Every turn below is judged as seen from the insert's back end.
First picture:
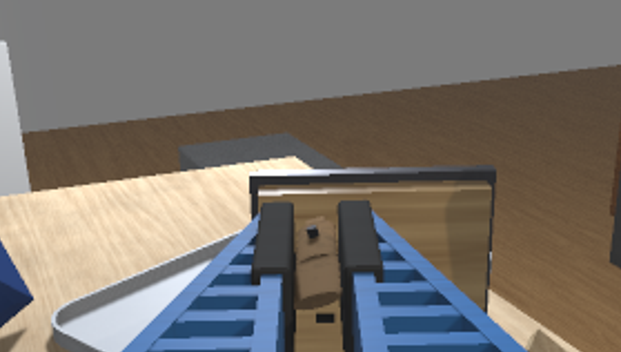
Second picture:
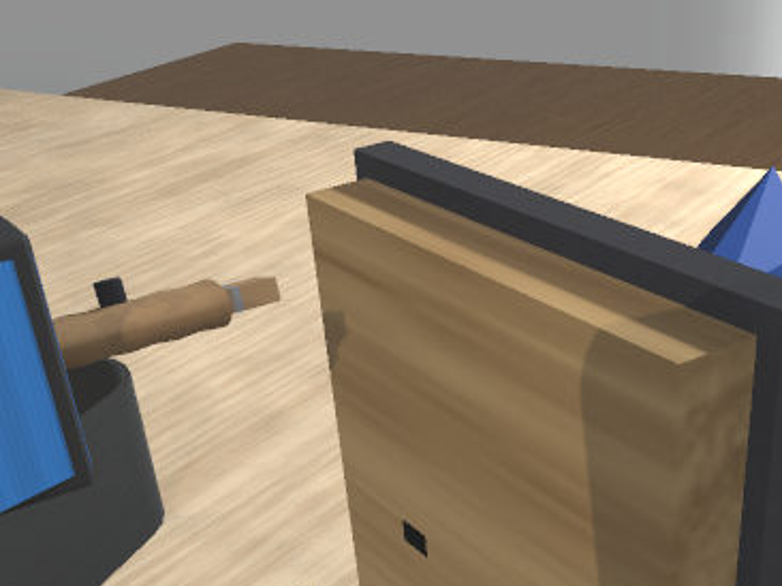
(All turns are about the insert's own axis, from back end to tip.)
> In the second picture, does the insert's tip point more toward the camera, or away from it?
away
